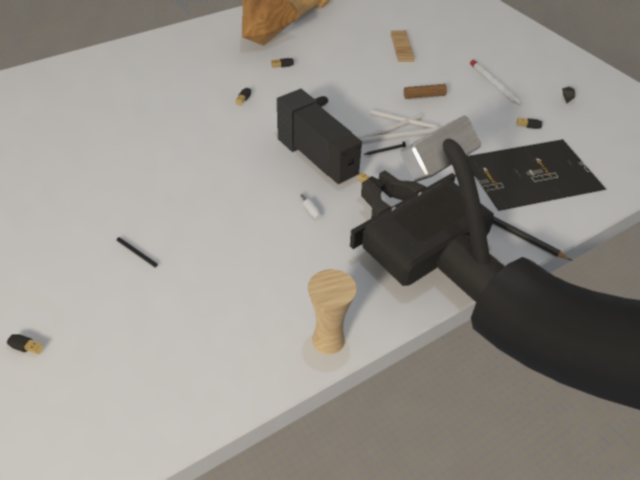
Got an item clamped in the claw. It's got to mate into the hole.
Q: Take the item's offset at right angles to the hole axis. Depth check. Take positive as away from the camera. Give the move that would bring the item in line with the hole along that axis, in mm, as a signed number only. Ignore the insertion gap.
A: +2.9

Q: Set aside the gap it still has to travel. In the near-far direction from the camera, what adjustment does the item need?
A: Move it farther from the camera.

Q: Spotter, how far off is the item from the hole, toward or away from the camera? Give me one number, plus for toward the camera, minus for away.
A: +2.9 mm

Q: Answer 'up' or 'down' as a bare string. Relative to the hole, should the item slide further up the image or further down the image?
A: up

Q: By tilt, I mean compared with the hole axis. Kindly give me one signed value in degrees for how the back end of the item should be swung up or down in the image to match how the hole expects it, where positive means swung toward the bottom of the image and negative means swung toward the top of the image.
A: +11°
